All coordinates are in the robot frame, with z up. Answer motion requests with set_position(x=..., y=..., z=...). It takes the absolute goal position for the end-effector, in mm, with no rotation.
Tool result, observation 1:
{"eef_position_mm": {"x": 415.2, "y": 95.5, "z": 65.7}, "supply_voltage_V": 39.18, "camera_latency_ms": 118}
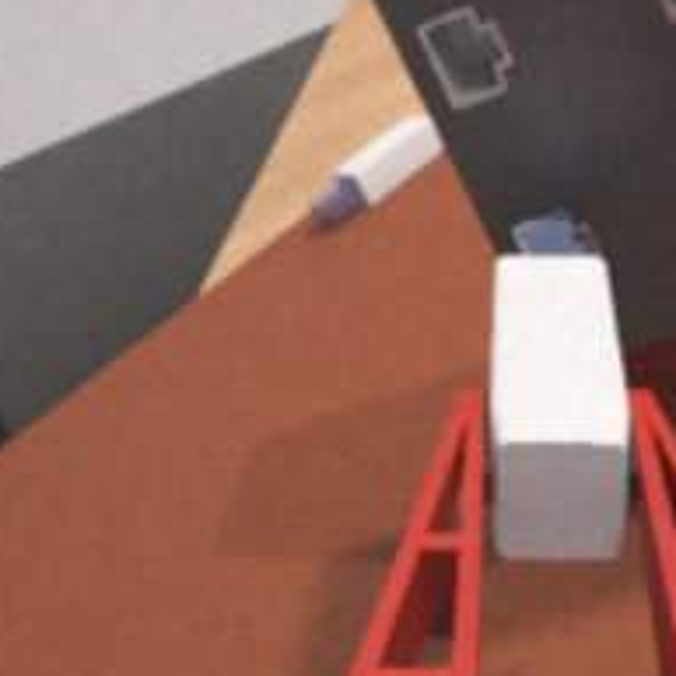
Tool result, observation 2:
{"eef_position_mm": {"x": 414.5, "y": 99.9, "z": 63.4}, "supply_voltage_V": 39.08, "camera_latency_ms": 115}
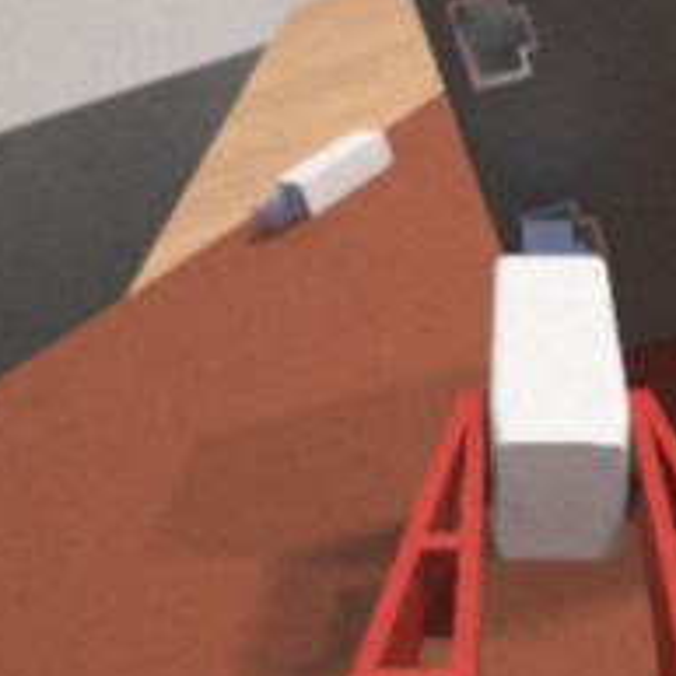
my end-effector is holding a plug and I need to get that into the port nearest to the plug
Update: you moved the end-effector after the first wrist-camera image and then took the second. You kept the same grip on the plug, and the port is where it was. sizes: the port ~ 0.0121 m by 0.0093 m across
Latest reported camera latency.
115 ms

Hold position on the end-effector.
set_position(x=414.5, y=99.9, z=63.4)

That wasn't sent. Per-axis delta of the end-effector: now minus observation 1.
{"x": -0.7, "y": 4.4, "z": -2.3}
